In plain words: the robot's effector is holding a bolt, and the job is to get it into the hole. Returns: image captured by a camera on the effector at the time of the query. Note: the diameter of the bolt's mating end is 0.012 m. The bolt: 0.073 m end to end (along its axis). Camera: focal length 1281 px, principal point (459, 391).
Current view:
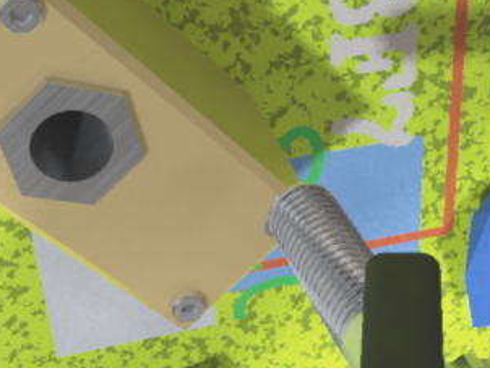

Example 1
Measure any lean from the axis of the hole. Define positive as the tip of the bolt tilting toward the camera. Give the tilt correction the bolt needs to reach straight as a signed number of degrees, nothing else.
5
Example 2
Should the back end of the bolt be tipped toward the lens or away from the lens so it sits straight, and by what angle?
Away from the lens, 5°
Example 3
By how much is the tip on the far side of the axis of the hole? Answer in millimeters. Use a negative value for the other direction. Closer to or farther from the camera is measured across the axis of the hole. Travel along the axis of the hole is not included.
12.0
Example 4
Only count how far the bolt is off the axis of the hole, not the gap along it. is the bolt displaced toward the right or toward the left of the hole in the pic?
toward the right
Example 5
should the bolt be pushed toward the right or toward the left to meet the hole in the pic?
toward the left
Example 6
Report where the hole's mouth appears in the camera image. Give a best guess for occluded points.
(72, 146)
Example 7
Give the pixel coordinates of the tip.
(302, 214)
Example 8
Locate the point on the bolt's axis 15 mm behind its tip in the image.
(332, 261)
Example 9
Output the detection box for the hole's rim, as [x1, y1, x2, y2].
[29, 110, 113, 182]
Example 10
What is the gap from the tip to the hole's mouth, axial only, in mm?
24.0
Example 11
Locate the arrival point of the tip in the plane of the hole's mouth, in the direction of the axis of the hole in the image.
(261, 137)
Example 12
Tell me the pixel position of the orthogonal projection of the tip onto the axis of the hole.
(100, 229)
